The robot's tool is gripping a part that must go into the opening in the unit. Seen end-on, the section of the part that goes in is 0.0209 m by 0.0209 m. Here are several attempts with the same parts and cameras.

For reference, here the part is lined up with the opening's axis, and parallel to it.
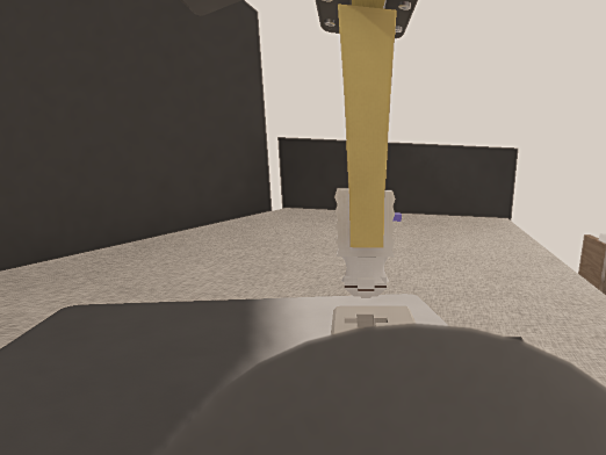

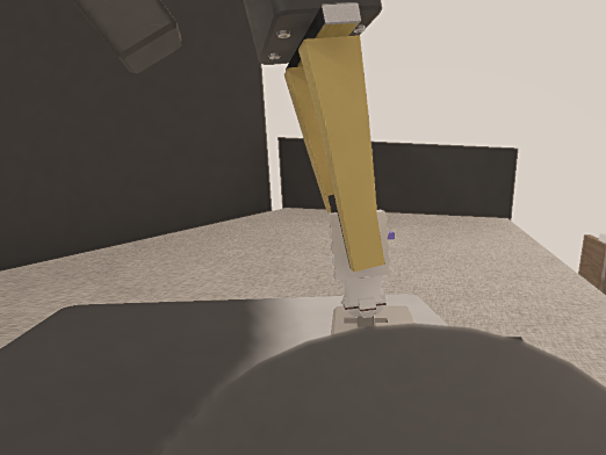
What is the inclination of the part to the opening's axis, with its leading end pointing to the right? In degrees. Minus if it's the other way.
5

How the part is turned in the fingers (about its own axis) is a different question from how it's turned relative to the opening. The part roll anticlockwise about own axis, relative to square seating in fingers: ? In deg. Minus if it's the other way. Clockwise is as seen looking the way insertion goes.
-6

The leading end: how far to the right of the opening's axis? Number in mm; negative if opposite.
0.0

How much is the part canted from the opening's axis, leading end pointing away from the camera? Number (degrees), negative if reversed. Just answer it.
0

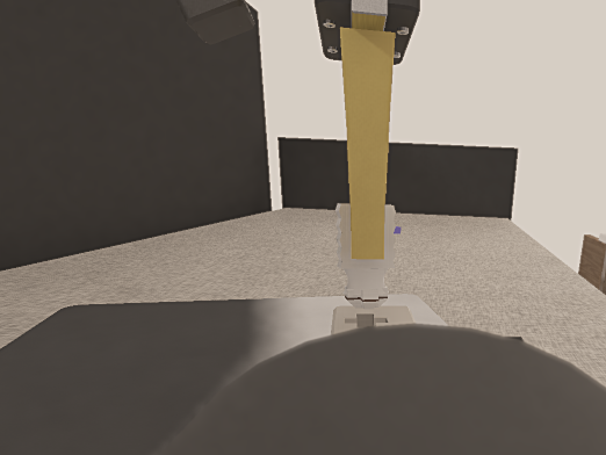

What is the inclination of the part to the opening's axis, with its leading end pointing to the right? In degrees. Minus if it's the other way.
0

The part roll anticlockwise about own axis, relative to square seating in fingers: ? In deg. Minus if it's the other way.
11

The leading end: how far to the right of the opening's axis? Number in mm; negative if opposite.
0.4

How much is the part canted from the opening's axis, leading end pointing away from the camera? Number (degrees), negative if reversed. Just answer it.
-4

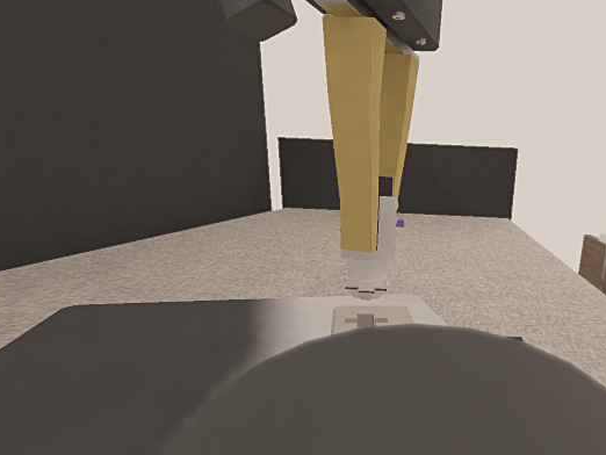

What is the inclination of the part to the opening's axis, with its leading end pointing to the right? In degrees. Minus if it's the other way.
-3

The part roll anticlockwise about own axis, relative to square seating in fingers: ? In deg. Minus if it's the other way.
22

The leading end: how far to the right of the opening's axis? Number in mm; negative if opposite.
0.1

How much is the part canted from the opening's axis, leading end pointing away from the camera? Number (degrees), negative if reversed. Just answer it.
-1

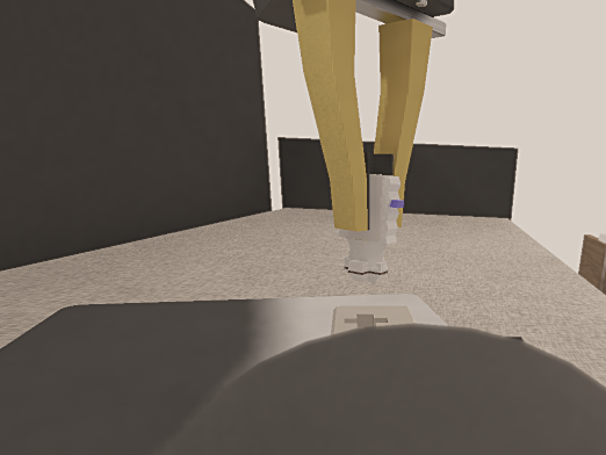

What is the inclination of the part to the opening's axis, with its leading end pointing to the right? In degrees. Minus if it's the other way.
-3

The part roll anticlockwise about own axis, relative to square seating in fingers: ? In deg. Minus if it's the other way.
15

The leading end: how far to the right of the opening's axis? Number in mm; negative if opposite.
0.0

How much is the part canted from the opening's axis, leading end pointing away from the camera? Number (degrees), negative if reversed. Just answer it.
0

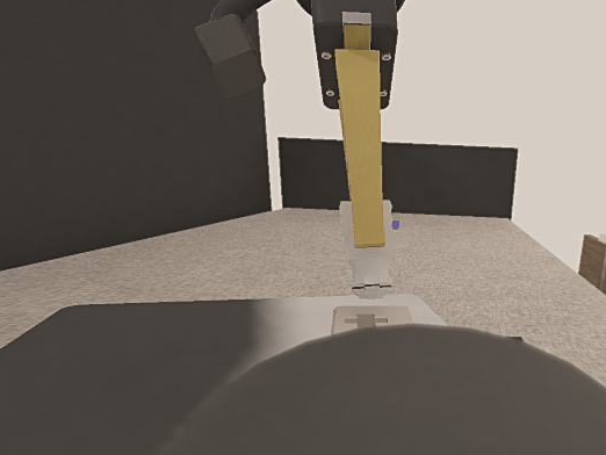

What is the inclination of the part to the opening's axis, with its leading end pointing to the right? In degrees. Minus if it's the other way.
4

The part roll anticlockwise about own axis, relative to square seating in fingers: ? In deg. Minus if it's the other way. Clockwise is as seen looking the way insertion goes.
0

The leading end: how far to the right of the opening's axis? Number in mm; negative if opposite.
3.5

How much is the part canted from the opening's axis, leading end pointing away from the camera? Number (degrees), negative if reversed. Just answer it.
-22

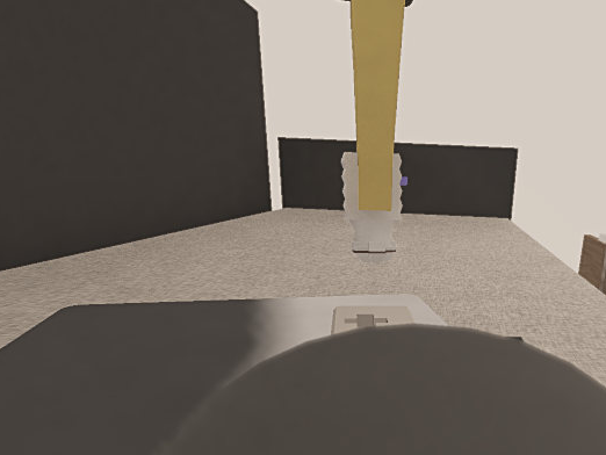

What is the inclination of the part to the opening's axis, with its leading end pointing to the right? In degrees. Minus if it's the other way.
2

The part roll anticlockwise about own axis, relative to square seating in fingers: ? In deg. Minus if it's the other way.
7

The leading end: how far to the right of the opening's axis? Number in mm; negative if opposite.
4.6

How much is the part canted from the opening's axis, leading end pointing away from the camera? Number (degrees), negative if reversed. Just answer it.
-5

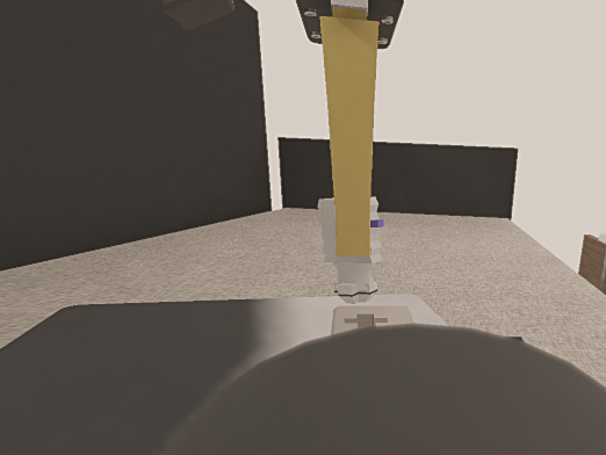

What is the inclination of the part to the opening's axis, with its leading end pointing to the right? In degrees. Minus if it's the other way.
5

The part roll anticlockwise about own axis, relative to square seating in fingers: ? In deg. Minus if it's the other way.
-31

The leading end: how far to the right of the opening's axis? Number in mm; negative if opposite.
-4.4

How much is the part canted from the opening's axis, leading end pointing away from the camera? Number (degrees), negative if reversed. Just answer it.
-2
